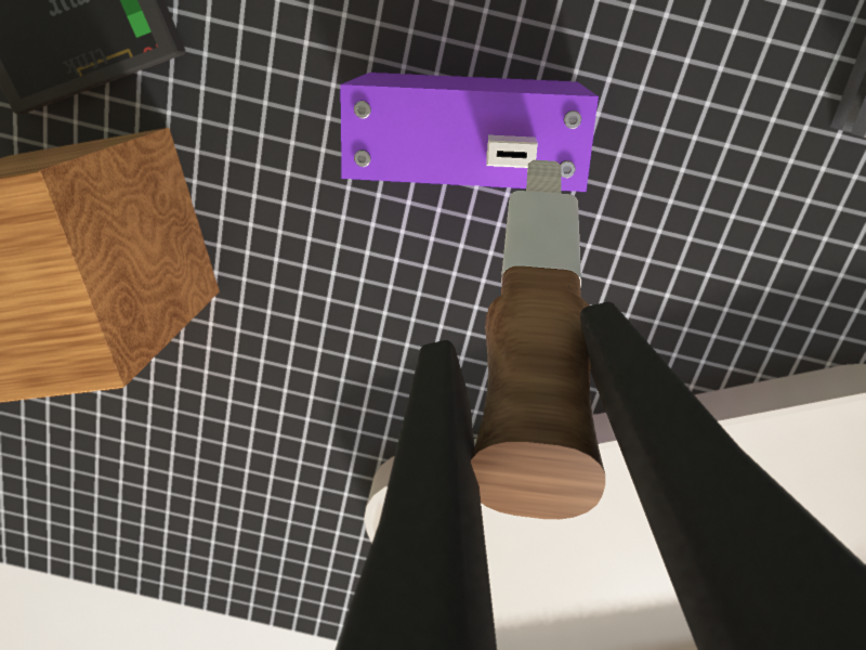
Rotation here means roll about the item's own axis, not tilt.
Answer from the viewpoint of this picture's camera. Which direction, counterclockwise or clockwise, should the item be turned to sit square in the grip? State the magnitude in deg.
Counterclockwise, 15 deg
